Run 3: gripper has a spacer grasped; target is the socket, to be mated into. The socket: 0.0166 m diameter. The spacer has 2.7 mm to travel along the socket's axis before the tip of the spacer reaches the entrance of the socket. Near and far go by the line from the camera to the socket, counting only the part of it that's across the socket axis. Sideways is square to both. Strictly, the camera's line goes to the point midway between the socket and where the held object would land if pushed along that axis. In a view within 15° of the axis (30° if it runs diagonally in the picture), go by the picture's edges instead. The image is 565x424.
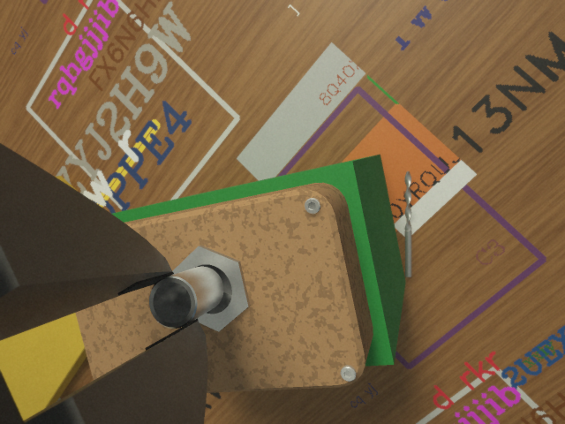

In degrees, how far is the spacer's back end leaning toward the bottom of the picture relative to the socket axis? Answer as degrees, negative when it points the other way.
-4

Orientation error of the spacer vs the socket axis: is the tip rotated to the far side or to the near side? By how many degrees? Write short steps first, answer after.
If it were straight, the spacer would be seen about 34° from end-on
It's seen about 24° from end-on
Its back end leans 34 - 24 = 10° to the near side, so its tip points to the far side
=> Far side, 10 deg
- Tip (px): (202, 288)
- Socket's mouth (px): (208, 289)
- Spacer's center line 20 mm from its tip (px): (174, 301)
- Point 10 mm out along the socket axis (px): (193, 299)
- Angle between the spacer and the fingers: 1 deg
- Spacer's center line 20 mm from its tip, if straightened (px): (167, 311)
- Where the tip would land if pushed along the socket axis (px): (206, 286)
